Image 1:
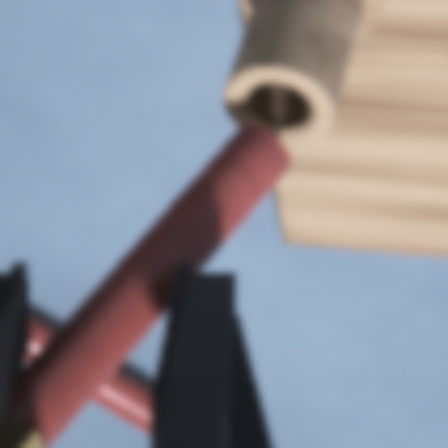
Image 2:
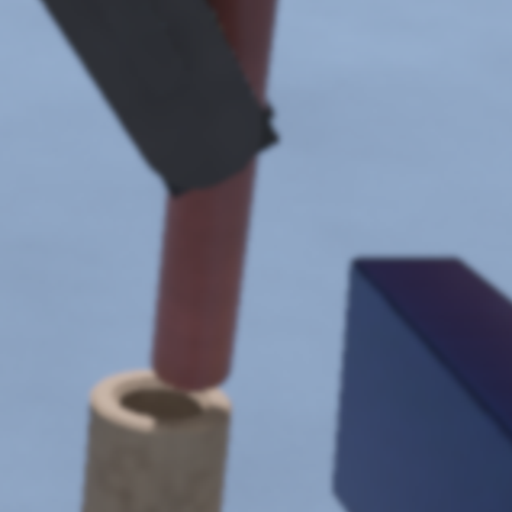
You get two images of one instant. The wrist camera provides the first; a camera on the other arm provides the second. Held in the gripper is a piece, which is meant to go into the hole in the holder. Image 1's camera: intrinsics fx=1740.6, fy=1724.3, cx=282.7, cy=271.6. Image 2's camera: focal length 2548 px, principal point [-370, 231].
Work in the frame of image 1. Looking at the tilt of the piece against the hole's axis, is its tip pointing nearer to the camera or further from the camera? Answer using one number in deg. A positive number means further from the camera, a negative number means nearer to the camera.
-5
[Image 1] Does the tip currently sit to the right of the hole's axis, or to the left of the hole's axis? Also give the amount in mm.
left, 0.2 mm
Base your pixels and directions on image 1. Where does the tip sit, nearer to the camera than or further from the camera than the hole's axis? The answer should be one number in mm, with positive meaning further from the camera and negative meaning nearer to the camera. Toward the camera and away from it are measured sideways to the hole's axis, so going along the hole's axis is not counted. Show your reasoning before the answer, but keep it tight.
Image 1: tip at [263, 149], hole at [277, 110]
Image 2: tip at [191, 363], hole at [161, 398]
Let g be the gap along the axis, d the offset away from image 1's camera, and s the offset to the right in image 1
s ≈ -0.2 mm
In image 1 it looks 4.5 mm out along the axis: 0.74 g + 0.68 d = 4.5
In image 2 it looks 2.3 mm across the axis (right is positive): 0.98 d + 0.21 s = 2.3
Solving: g = 3.9 mm, d = 2.4 mm
Final answer: 2.4
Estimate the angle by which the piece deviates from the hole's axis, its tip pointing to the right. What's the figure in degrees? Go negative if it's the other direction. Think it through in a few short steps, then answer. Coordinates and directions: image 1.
Tip at [263, 149]
30 mm back along its center line: [101, 333]
If it were straight, that would be at [197, 364]
The difference has a component of 102.2 px to the left
At about 10.0 px/mm, that's 102.2 / 10.0 = 10.2 mm
Its tail end leans asin(10.2 / 30) = 20° that way, so its tip points to the right
Final answer: 20
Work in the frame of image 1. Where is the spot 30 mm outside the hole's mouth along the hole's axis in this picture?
[213, 321]
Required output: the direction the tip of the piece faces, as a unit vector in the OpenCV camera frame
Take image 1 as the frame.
[0.54, -0.66, 0.52]
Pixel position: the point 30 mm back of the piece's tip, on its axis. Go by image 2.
[220, 99]
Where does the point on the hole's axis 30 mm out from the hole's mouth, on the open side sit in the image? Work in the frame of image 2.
[190, 78]
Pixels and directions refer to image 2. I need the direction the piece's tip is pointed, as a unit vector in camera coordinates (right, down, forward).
[0.07, 0.74, 0.67]
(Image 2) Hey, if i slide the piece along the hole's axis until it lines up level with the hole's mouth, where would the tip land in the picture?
[187, 404]
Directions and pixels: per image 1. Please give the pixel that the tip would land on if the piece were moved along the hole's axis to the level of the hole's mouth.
[271, 123]
